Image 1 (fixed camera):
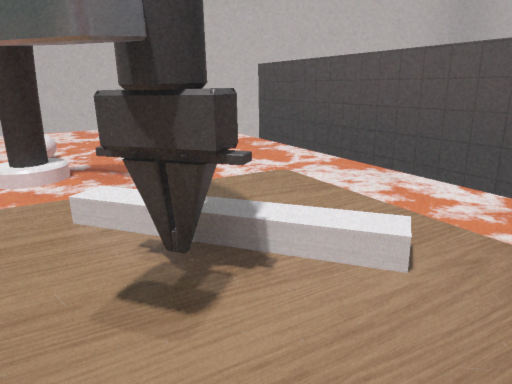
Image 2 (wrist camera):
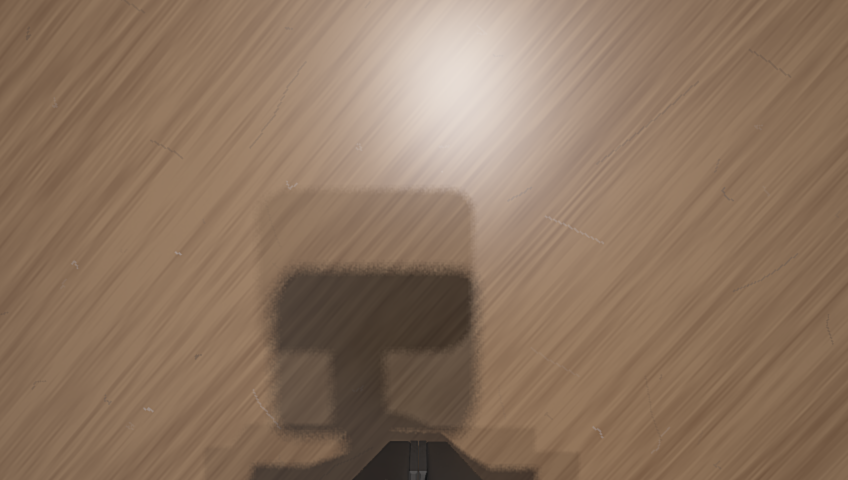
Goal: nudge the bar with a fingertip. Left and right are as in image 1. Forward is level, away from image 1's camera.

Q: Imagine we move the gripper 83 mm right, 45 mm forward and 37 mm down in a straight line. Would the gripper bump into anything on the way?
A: Yes.
